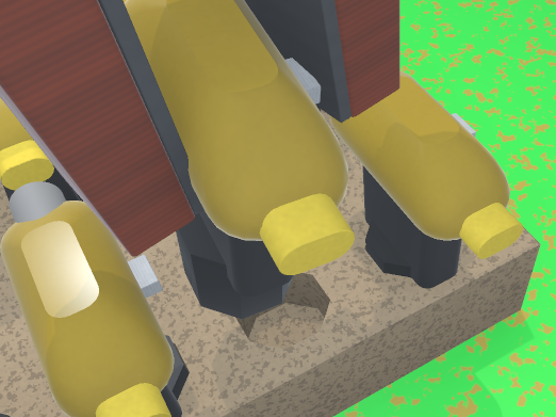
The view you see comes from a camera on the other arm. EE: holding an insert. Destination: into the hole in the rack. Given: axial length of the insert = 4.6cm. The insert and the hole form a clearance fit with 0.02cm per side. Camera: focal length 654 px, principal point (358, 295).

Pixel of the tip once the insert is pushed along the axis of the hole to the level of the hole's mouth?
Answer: (258, 328)
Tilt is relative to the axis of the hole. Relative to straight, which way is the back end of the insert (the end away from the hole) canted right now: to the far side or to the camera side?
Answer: Camera side
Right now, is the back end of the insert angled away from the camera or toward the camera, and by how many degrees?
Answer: Toward the camera, 5 degrees
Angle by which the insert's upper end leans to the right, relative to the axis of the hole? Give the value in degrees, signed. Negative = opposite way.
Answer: 7
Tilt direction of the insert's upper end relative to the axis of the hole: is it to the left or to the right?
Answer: Right
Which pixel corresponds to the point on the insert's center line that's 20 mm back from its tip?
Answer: (234, 194)
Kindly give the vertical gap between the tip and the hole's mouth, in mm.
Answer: 17.1 mm
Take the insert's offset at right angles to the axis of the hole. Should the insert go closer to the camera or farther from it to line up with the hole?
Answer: Farther
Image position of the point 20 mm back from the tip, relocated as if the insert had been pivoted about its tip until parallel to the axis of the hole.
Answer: (214, 188)
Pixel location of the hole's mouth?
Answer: (282, 307)
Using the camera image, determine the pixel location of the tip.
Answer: (241, 274)
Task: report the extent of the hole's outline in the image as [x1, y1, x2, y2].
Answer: [235, 269, 328, 347]
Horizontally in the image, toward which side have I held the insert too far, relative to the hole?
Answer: The left.
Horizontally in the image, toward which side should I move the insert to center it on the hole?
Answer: The right.
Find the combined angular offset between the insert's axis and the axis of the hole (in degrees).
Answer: 9°
